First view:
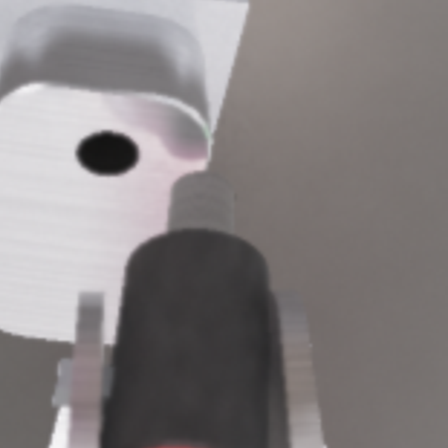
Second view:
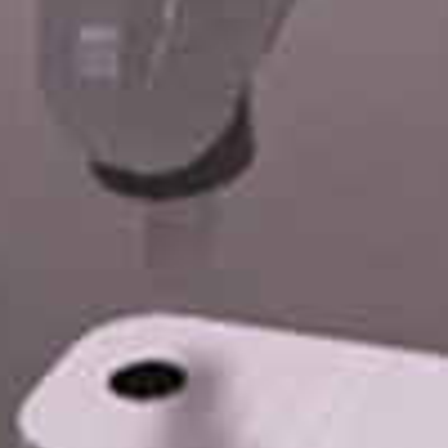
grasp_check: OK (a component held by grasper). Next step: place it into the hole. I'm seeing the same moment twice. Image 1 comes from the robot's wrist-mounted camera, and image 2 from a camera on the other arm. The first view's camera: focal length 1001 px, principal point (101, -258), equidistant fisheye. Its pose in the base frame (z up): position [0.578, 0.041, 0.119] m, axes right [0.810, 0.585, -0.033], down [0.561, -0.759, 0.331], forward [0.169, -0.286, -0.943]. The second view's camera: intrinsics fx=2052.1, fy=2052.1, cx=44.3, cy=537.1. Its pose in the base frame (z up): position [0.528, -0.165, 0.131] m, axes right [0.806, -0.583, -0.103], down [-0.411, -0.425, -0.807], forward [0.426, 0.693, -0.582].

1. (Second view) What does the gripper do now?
Swing the component's back end 4.9° farther from the camera, pivoting on its tip. Move the component 4.4 mm left and 10.3 mm closer to the camera. Then push it straight in.
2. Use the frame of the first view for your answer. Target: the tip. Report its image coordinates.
(202, 192)
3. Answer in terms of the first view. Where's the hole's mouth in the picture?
(107, 154)
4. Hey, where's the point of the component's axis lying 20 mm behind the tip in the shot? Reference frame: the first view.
(193, 324)
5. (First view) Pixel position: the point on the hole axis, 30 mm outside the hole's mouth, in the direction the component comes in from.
(99, 352)
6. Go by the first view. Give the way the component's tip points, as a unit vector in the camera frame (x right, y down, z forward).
[0.12, -0.33, 0.94]
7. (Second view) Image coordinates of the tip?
(184, 273)
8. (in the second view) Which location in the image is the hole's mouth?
(147, 380)
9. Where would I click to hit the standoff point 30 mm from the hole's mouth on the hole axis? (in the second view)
(121, 86)
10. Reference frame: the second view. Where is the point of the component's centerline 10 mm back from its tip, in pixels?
(175, 185)
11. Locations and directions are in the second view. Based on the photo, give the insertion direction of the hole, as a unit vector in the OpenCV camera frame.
[0.10, 0.81, 0.58]
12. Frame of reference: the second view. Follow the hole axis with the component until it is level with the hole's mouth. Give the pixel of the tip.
(188, 322)
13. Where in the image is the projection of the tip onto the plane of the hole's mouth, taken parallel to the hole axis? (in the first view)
(200, 161)
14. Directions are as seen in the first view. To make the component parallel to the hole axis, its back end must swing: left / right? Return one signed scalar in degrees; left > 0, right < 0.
-5.1
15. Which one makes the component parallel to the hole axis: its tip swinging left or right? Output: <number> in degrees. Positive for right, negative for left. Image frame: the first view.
-5.1
